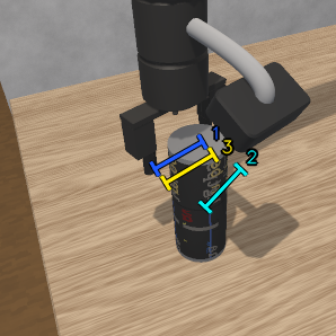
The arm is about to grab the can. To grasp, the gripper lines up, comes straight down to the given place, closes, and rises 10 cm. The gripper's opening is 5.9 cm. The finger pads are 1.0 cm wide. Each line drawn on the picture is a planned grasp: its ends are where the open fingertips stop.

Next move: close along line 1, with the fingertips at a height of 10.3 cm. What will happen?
It slips out as the fingers close.
